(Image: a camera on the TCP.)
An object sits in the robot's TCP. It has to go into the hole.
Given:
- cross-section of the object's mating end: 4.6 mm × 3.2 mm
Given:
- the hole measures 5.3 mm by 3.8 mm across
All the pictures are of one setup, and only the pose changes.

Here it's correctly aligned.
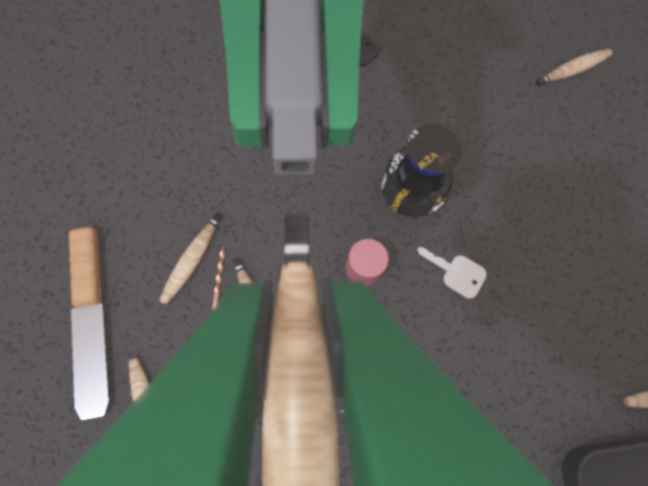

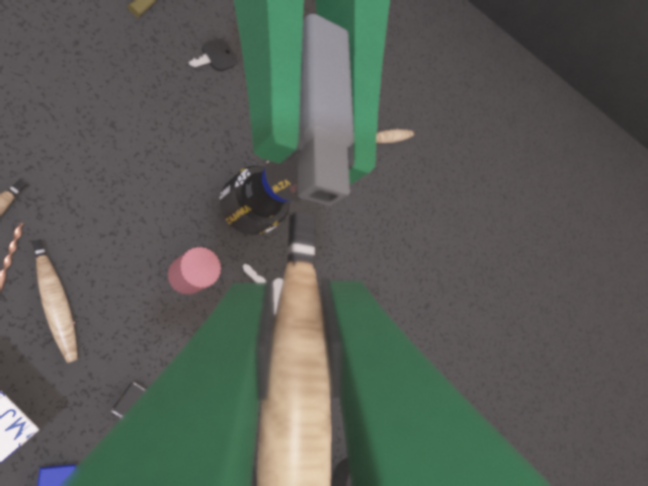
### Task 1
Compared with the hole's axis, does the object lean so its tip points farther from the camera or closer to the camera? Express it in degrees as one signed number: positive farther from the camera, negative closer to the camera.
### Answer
0
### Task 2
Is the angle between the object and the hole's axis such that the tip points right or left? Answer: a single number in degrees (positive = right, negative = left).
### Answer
2
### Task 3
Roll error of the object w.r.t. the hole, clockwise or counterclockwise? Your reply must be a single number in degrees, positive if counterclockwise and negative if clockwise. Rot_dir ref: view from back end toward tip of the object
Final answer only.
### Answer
6
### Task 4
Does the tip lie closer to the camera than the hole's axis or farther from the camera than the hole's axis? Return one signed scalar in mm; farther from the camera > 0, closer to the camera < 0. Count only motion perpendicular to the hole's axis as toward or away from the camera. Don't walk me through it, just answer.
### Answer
-3.7
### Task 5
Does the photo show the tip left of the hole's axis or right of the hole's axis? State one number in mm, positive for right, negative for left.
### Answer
-4.5
